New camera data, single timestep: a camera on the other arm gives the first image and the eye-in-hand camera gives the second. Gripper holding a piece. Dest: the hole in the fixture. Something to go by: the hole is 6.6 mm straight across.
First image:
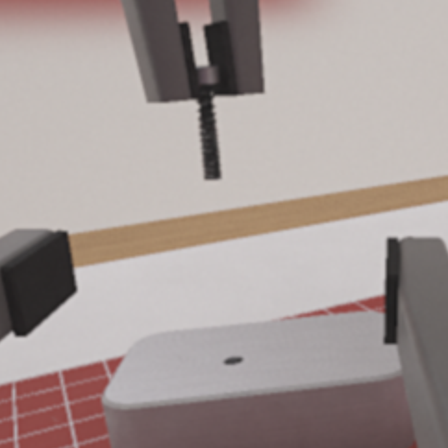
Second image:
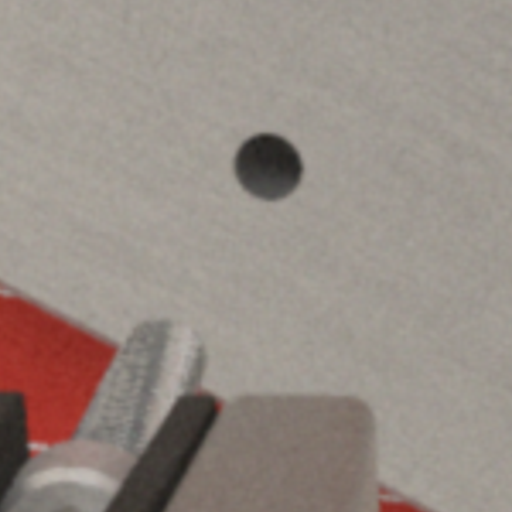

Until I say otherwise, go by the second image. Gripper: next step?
Move the piece 2 mm left and 1 mm down in the image. Then push it straight in.
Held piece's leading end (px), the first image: [213, 179]
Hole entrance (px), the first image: [233, 360]
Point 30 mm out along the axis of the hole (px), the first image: [221, 274]
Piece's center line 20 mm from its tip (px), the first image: [206, 112]
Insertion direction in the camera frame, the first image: [0.05, 0.95, 0.29]
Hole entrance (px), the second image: [268, 167]
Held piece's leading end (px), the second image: [165, 355]
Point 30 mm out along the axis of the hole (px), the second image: [215, 250]
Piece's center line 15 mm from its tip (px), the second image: [128, 431]
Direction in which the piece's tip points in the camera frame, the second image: [-0.05, -0.39, 0.92]
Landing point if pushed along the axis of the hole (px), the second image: [284, 160]
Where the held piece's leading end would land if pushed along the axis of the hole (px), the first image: [236, 358]
